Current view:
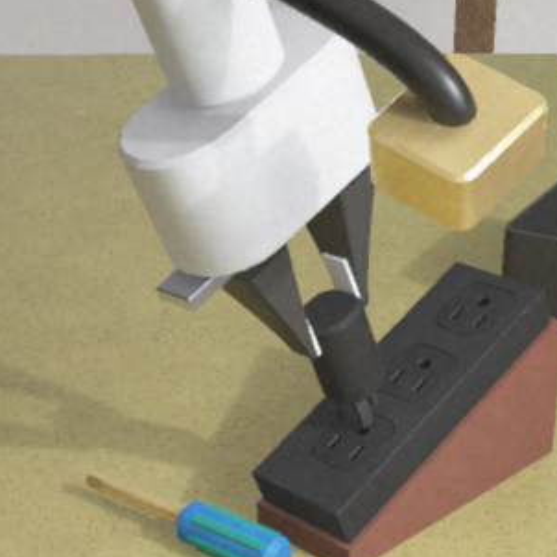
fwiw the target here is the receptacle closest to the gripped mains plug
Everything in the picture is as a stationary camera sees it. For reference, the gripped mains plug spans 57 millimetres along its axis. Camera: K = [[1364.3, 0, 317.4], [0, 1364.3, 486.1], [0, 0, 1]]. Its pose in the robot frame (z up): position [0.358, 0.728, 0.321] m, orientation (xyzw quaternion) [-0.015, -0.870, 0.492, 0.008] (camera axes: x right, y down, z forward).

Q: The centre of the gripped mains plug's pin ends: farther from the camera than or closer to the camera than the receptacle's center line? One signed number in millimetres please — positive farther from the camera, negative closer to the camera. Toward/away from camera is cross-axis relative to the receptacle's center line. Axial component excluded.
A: 11.2
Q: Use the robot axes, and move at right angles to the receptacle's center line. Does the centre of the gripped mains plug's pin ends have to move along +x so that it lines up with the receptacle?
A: yes
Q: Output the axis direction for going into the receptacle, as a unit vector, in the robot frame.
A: [-0.28, -0.27, -0.92]
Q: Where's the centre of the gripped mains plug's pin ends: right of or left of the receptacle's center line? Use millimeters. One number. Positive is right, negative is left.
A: 8.7
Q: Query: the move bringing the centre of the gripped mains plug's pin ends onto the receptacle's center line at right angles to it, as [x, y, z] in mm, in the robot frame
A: [6.1, 11.7, -5.3]
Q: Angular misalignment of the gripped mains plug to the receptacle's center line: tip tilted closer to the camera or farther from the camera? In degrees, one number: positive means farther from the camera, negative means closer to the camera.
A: -2
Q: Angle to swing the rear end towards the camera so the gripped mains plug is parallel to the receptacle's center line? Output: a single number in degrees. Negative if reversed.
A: 2
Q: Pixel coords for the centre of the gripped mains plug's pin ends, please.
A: (364, 411)
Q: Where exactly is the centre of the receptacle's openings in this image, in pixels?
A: (353, 439)
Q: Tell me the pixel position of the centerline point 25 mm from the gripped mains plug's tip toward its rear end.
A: (349, 368)
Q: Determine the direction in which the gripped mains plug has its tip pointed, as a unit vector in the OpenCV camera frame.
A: [0.28, 0.67, 0.69]
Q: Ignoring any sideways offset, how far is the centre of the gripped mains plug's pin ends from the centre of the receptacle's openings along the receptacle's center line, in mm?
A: 2.1 mm
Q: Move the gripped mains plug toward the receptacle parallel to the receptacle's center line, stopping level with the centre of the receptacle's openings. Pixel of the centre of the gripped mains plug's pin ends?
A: (366, 414)
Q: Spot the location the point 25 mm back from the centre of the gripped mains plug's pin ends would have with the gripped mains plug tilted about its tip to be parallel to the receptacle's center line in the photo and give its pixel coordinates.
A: (349, 369)
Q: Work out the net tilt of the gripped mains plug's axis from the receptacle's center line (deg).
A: 2
